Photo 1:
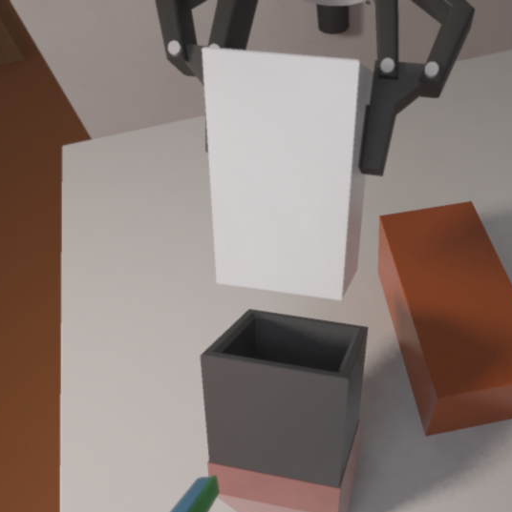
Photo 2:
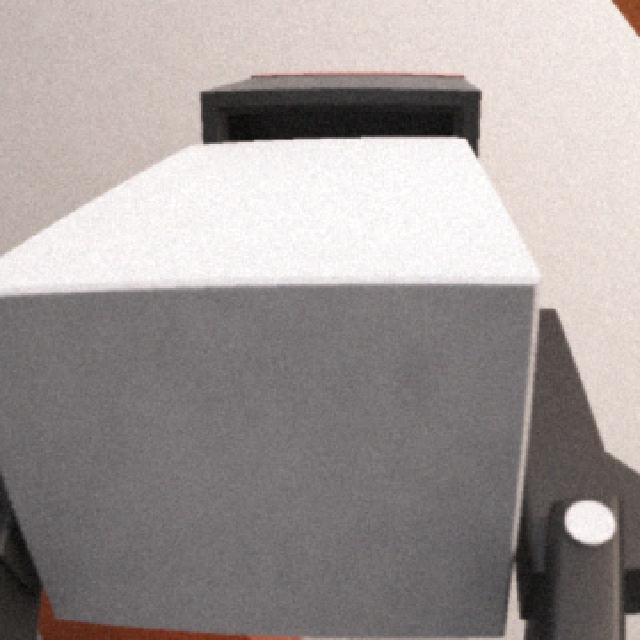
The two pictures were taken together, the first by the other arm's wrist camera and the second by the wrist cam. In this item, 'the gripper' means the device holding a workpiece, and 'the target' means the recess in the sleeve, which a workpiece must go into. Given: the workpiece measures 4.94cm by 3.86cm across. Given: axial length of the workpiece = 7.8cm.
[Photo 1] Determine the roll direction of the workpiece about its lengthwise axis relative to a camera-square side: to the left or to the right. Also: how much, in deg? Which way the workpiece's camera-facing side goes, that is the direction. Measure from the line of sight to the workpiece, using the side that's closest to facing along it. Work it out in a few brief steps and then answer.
Across its tip, its midline runs from [237, 269] to [348, 284]
Square to the camera, that would run from [233, 274] to [349, 279]
So it's rolled about 16° to the left
Answer: 16° left

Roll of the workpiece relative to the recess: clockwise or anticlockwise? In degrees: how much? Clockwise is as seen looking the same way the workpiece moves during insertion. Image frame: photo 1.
1° anticlockwise
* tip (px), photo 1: [292, 276]
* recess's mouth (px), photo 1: [292, 339]
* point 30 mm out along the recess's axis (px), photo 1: [293, 275]
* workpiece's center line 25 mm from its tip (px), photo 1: [293, 216]
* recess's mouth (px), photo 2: [338, 200]
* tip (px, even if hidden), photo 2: [328, 241]
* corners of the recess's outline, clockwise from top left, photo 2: [224, 115], [454, 114], [447, 284], [234, 282]
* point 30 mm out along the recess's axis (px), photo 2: [323, 235]
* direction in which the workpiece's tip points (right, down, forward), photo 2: [0.00, -0.47, 0.88]
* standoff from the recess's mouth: 28.7 mm
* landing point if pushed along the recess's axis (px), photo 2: [342, 206]
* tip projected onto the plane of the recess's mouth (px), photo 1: [291, 337]
